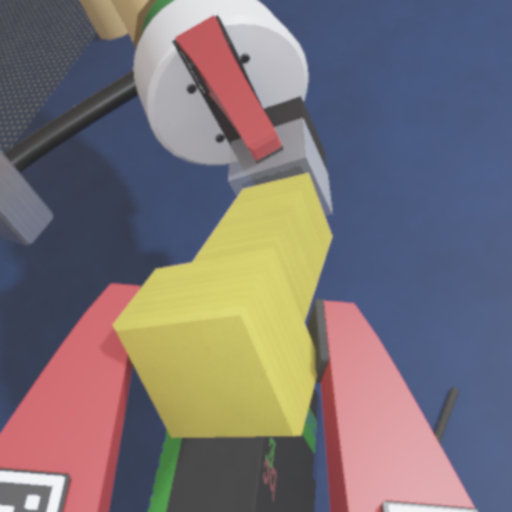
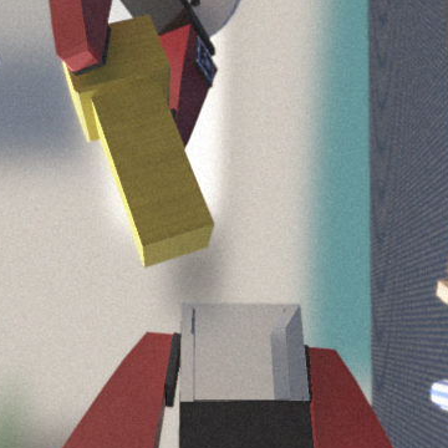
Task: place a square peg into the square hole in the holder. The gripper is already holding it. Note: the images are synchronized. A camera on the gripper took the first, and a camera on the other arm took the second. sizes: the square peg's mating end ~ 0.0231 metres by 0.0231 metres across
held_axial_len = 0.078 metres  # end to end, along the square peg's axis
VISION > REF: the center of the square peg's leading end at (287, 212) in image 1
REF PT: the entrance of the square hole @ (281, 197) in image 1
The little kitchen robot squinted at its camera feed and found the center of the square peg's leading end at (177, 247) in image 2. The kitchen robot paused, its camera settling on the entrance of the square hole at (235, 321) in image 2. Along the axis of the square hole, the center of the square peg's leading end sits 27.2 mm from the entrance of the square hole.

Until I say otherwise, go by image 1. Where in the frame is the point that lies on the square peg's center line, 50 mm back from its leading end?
(242, 302)
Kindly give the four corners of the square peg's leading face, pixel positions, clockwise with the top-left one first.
(243, 189), (308, 173), (332, 236), (267, 248)
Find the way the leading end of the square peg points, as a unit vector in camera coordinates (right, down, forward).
[0.35, -0.41, 0.84]
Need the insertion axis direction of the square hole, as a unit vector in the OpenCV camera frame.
[0.08, -0.66, 0.75]
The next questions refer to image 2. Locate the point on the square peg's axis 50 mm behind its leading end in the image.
(130, 118)
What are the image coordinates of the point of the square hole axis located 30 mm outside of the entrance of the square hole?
(232, 228)
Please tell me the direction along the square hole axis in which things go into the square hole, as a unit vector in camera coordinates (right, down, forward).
[0.01, 0.89, -0.45]
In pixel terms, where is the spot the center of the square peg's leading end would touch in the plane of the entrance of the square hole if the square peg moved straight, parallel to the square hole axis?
(176, 329)
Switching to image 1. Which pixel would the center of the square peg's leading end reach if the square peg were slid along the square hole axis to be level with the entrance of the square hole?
(285, 160)
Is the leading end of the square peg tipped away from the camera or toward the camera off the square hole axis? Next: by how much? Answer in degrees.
away, 16.9 degrees
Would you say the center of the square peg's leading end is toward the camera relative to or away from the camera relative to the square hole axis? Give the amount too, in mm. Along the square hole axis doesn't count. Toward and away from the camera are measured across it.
toward, 18.8 mm
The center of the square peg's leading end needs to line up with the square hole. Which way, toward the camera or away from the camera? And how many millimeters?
away, 18.8 mm
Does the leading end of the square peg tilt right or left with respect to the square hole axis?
right
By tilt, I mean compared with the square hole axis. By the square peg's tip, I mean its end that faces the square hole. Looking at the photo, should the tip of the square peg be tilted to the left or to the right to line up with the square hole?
To the left.
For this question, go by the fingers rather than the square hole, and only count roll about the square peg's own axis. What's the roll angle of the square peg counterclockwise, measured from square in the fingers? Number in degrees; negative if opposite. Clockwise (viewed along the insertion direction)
27.6
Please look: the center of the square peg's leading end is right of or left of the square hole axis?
right
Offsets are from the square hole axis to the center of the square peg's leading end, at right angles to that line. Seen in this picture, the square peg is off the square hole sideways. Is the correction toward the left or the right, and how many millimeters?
Toward the left, 1.9 mm
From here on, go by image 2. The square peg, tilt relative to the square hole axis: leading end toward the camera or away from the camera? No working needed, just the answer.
away
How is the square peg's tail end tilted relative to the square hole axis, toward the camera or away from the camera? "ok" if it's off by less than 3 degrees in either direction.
toward
